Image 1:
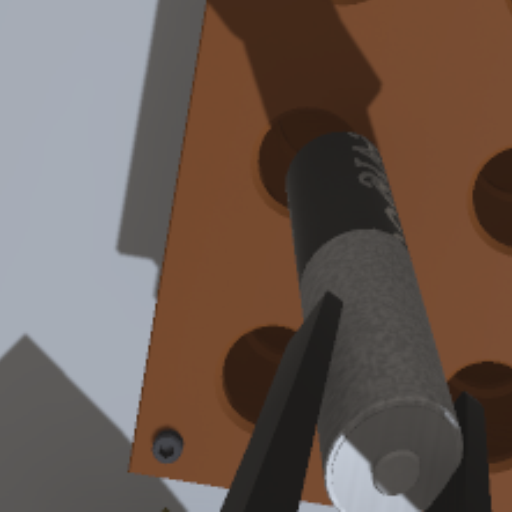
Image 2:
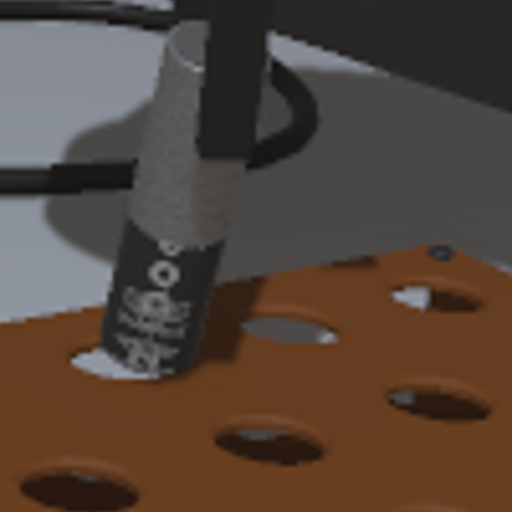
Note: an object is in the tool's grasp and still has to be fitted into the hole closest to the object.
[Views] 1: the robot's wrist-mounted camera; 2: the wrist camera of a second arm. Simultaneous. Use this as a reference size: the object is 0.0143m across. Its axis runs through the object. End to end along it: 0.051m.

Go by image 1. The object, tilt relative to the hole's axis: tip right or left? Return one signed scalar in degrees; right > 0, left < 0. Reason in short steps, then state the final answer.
Tip at (335, 175)
50 mm back along its center line: (395, 464)
If it were straight, that would be at (265, 411)
The difference has a component of 141.5 px right
At about 10.0 px/mm, that's 141.5 / 10.0 = 14.2 mm
Its rear end leans asin(14.2 / 50) = 16° that way, so its tip points left
So: -16

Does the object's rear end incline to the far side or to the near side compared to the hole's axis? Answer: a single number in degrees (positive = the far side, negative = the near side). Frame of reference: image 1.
+3
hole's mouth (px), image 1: (307, 164)
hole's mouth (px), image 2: (123, 356)
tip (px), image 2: (147, 346)
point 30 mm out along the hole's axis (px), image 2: (142, 158)
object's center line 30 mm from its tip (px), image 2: (189, 173)
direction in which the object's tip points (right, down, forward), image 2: [-0.20, 0.75, 0.63]
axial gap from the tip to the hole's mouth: 3.2 mm
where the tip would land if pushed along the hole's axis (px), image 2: (145, 366)
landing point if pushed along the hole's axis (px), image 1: (338, 165)

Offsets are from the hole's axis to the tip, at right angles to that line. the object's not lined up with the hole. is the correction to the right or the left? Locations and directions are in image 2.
to the left

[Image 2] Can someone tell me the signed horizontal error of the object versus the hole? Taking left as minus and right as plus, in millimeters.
+3.3 mm
